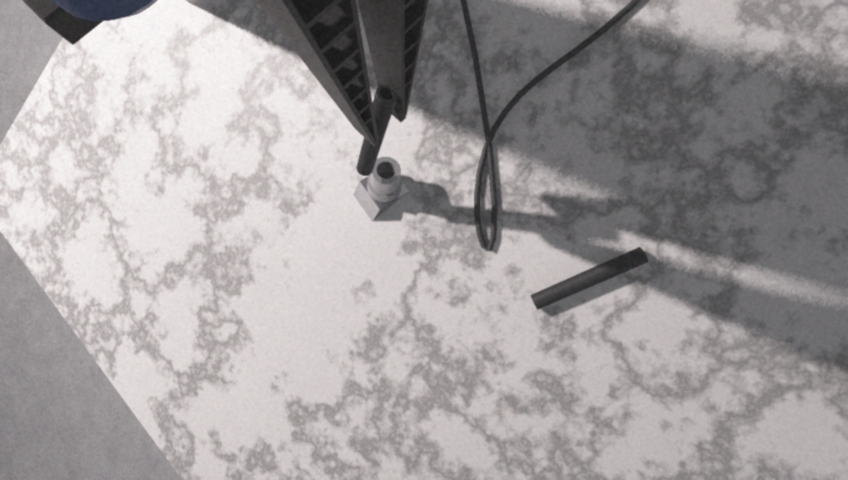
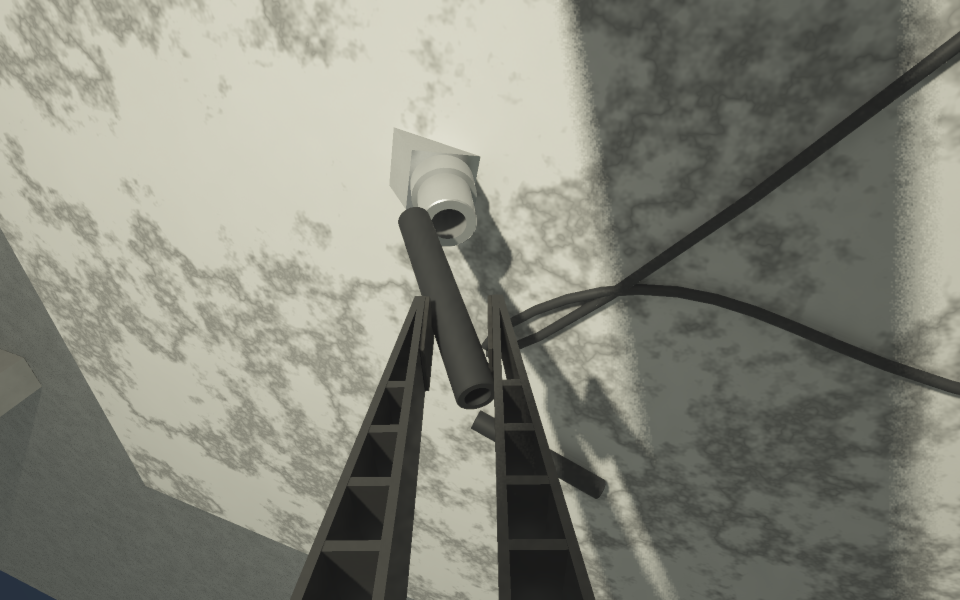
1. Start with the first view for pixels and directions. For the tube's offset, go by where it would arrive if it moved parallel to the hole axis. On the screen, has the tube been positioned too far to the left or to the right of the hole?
It has been positioned too far to the left.
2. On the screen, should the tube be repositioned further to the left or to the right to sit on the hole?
It should be repositioned further to the right.
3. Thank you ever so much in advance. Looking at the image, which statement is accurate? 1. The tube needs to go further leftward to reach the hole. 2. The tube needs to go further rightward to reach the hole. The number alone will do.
2
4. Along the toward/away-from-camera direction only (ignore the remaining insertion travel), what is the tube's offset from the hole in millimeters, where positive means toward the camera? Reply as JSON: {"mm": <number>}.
{"mm": 2.9}
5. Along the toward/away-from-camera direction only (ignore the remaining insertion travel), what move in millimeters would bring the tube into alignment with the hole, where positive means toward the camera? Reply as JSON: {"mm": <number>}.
{"mm": -2.9}
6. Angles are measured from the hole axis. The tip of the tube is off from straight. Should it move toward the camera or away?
away
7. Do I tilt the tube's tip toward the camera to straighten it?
No.
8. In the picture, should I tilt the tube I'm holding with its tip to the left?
No
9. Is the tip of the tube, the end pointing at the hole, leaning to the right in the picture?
No
